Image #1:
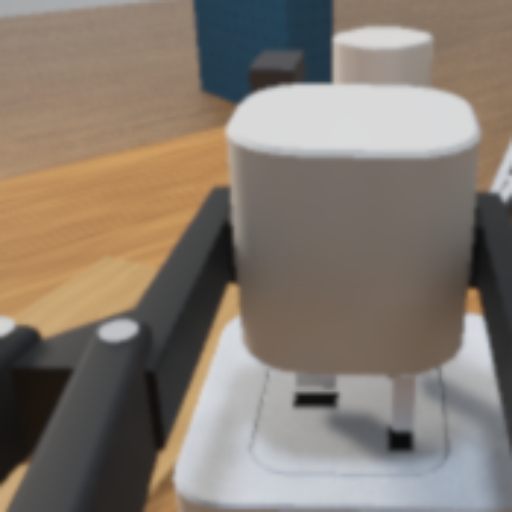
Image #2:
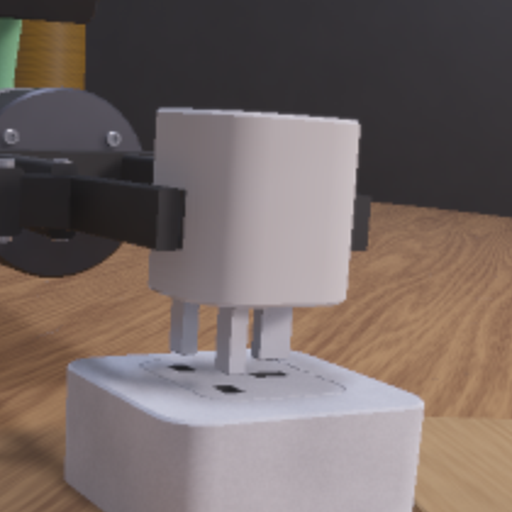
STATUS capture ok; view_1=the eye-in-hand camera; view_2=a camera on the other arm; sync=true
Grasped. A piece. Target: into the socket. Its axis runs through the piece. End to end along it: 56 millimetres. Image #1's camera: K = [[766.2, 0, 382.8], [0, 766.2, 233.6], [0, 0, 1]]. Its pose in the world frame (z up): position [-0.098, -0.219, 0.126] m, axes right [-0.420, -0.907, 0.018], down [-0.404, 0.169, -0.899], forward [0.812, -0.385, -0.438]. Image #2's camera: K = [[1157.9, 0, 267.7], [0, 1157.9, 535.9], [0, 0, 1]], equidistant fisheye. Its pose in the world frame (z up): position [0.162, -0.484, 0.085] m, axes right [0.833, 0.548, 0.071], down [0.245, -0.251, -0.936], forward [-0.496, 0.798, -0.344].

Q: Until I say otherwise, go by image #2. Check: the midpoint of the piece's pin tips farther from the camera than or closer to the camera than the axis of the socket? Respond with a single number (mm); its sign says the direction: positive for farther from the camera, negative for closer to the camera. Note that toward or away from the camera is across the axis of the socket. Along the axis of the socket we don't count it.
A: -0.4

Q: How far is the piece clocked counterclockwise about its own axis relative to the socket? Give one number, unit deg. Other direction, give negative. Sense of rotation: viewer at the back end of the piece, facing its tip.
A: 0
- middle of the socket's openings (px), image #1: [352, 400]
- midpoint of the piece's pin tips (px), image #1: [354, 384]
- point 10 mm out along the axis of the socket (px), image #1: [353, 359]
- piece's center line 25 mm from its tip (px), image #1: [354, 275]
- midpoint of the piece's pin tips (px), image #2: [241, 360]
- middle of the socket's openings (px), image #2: [240, 376]
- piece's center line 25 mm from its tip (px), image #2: [248, 252]
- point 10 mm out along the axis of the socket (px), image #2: [243, 333]
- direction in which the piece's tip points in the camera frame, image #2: [-0.07, 0.94, 0.34]
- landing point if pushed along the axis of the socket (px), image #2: [240, 376]
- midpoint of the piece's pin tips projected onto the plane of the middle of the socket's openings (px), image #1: [354, 399]

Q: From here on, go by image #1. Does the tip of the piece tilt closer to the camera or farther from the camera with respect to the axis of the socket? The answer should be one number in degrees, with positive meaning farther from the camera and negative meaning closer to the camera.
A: 0
